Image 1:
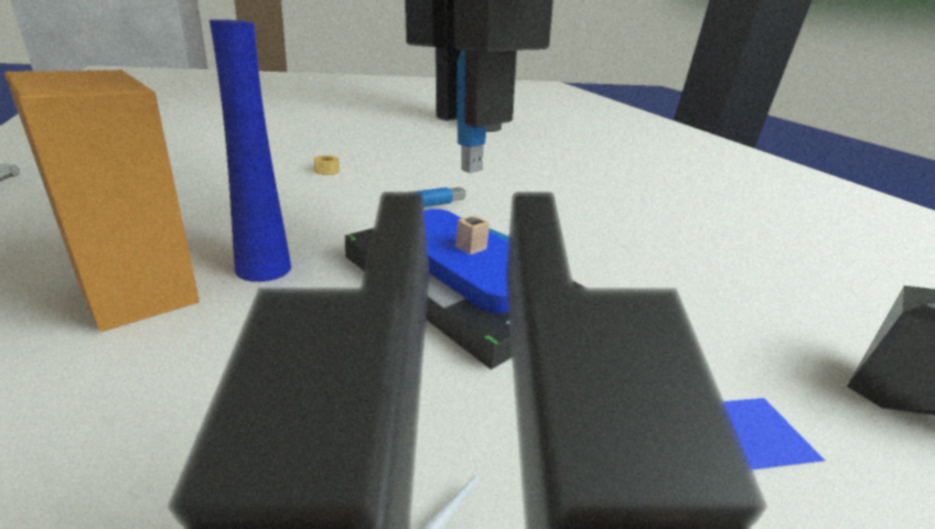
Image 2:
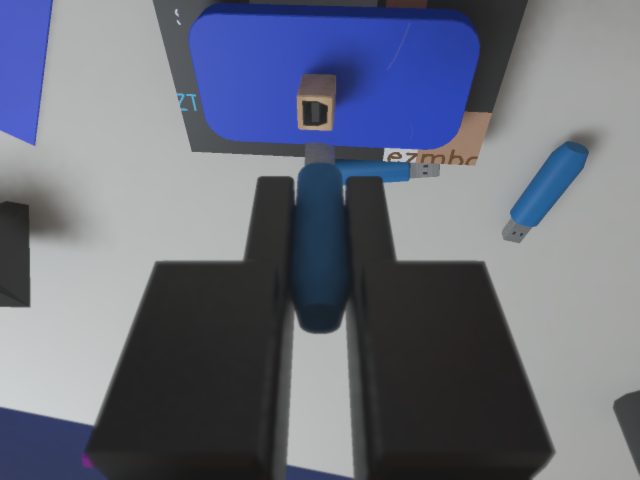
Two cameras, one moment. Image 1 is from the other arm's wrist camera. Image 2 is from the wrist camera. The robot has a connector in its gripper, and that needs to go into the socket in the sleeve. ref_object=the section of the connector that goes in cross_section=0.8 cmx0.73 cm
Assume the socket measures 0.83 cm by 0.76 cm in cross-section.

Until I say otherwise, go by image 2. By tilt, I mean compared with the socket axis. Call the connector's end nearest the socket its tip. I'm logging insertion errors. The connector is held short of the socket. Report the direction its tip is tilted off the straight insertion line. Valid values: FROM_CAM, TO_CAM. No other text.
FROM_CAM

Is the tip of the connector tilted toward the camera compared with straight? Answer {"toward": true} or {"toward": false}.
{"toward": false}

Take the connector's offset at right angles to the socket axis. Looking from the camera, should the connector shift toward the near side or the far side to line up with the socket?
Far side

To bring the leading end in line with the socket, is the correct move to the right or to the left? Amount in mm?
3.2 mm left

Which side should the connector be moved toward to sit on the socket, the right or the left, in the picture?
left

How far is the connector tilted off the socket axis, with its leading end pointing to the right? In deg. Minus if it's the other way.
-5

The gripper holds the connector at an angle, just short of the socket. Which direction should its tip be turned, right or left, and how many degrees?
Right, 5 degrees
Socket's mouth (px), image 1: (473, 220)
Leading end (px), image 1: (470, 170)
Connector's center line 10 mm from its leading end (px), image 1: (471, 148)
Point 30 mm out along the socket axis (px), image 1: (480, 159)
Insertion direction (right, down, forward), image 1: [-0.09, 0.87, 0.49]
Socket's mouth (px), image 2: (315, 113)
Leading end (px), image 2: (320, 155)
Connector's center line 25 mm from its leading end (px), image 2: (320, 220)
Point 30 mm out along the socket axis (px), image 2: (304, 174)
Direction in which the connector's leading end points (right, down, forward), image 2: [0.00, -0.70, 0.71]
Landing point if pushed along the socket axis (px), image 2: (326, 108)
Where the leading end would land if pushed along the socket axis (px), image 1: (465, 219)

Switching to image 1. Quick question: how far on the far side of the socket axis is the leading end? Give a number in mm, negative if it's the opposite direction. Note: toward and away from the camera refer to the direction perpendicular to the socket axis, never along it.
1.2

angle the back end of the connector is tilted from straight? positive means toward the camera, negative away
-2°

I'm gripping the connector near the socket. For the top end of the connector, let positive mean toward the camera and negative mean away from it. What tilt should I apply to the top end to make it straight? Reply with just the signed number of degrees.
2
